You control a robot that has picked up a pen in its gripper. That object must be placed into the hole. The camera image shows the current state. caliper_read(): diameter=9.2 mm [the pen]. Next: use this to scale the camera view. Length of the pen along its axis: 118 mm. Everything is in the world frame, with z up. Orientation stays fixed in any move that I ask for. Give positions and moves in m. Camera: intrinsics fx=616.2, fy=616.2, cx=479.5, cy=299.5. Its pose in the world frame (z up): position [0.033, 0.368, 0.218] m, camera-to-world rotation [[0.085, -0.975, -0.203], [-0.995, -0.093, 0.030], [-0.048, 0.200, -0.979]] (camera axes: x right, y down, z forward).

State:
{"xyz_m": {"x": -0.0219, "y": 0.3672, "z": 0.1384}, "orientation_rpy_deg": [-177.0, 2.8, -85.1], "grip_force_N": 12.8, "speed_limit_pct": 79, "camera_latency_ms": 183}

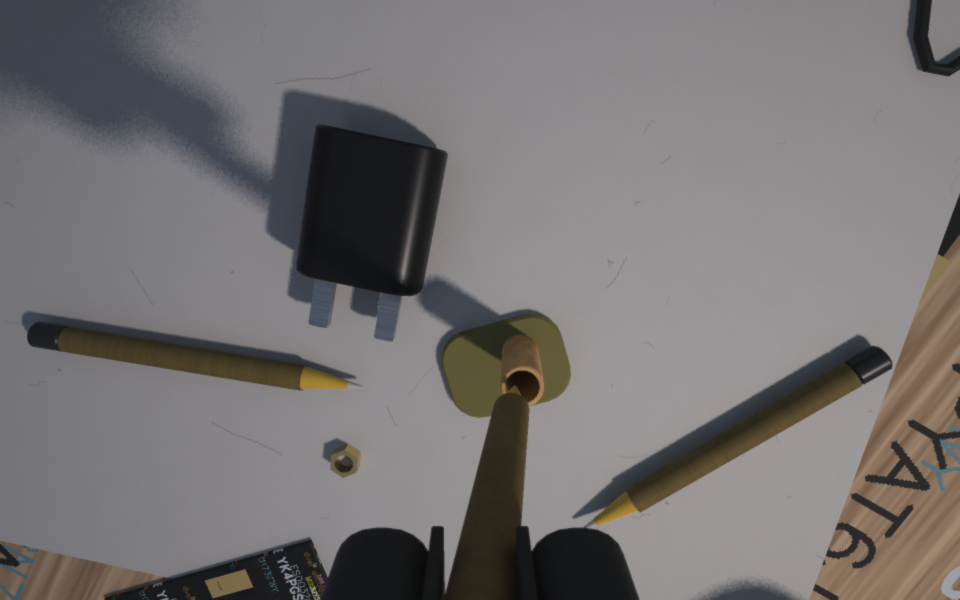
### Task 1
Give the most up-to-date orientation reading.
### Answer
[-177.0, 2.8, -85.1]
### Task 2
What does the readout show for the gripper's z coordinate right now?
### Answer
0.1384
